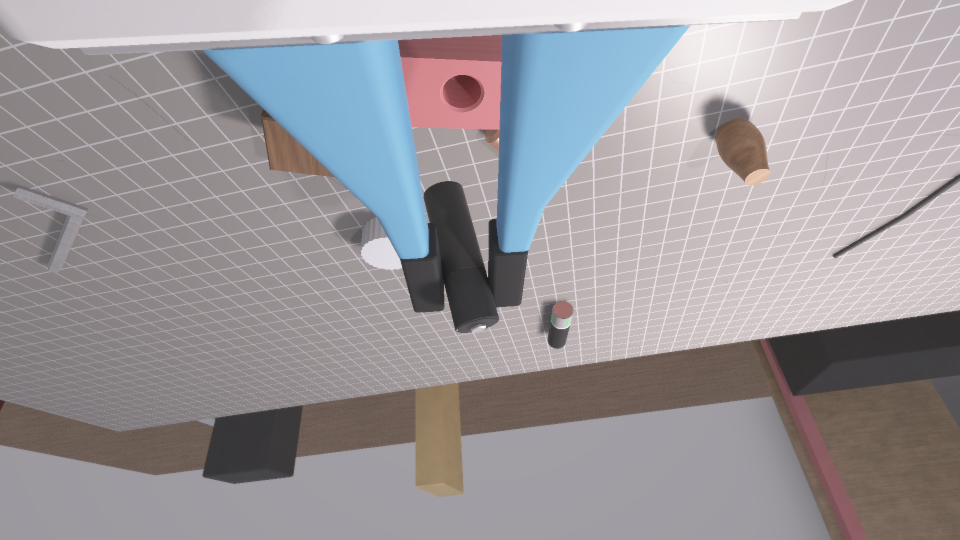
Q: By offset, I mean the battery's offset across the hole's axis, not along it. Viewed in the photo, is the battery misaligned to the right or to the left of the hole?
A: Left
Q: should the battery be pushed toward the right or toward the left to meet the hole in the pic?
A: toward the right
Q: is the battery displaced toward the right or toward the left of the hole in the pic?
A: toward the left
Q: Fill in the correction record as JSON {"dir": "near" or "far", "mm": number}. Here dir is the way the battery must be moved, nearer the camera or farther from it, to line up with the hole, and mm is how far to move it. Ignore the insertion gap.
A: {"dir": "near", "mm": 4}
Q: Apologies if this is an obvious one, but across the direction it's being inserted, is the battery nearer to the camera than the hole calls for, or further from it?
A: further
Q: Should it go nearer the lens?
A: Yes
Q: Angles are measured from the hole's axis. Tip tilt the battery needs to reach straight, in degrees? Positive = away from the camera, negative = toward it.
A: +11°
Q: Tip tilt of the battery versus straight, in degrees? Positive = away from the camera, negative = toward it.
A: -11°
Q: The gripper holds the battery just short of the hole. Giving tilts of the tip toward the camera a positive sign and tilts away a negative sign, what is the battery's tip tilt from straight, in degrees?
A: +11°
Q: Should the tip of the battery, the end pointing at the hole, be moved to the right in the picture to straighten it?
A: Yes
